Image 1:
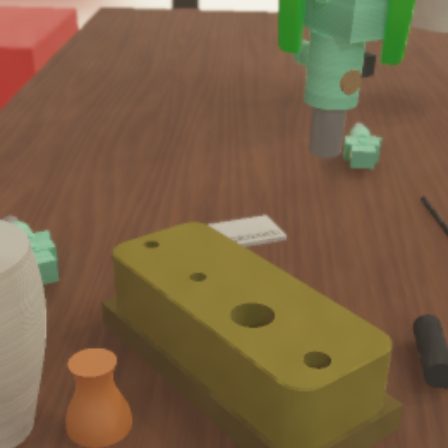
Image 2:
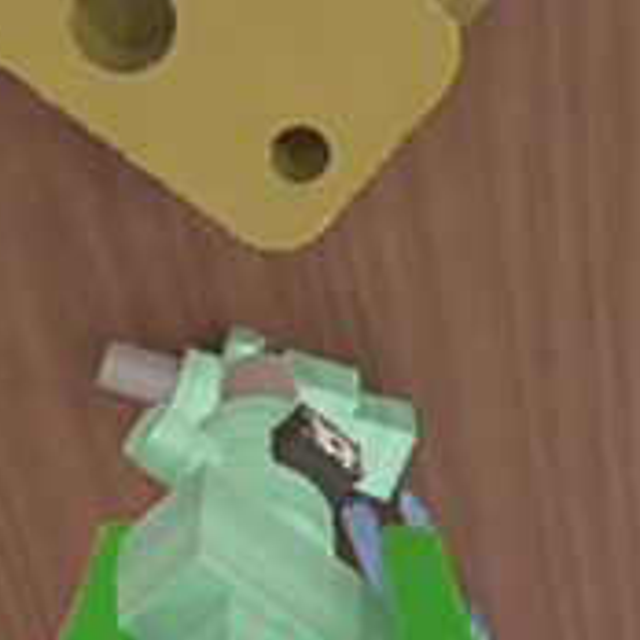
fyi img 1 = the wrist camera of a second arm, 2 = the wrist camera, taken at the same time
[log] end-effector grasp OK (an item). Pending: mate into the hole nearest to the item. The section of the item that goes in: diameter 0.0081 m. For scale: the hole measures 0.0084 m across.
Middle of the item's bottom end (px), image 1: (324, 151)
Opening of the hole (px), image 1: (316, 359)
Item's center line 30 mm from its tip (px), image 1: (339, 24)
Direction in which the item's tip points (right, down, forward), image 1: [-0.05, 0.84, 0.55]
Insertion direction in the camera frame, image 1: [-0.02, 0.85, 0.53]
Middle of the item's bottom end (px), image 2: (258, 386)
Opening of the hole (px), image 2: (300, 154)
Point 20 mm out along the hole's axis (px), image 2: (296, 212)
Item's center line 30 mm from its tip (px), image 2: (254, 578)
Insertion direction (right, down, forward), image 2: [0.06, -0.45, 0.89]
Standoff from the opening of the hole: 63.2 mm
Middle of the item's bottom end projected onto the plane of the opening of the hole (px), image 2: (280, 156)
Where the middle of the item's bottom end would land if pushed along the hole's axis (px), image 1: (307, 358)
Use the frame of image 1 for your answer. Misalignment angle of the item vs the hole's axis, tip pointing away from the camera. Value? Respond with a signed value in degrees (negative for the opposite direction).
0.9
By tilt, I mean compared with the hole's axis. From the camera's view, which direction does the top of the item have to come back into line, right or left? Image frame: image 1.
Left
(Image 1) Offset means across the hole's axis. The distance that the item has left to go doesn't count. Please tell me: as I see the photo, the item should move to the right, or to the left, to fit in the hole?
To the right
